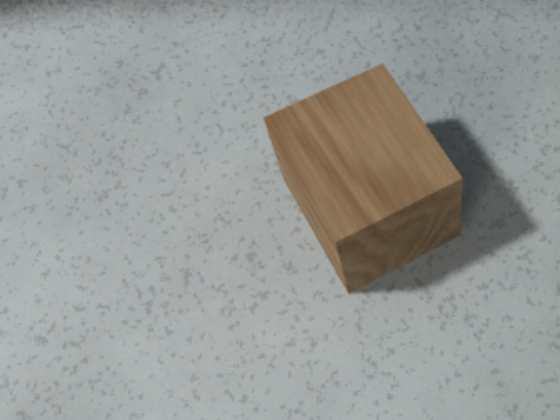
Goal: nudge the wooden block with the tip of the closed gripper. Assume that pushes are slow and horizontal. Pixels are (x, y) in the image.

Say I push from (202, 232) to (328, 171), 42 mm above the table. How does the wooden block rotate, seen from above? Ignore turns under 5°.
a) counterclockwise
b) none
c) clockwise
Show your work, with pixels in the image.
In the image, it goes mostly right.
The center of mass is at (365, 178). Projected to the push's height, it's at (361, 155).
The push's line passes through the center of mass.
Pushing right, through the center of mass, slides it with almost no turn.
Answer: b
